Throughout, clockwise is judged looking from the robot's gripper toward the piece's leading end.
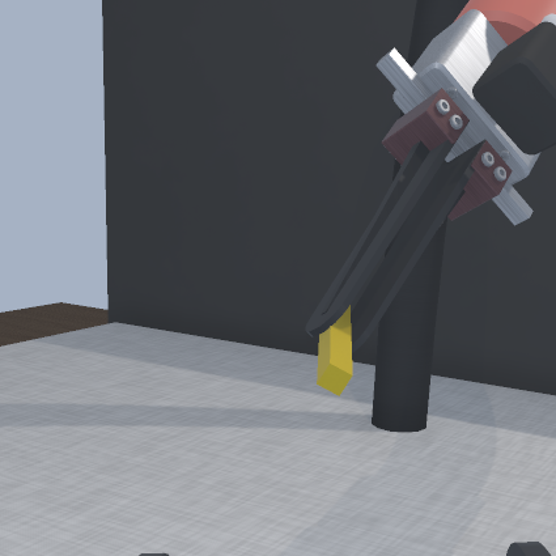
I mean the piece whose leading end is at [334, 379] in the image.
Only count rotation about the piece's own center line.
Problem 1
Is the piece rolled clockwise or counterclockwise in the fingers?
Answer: Clockwise
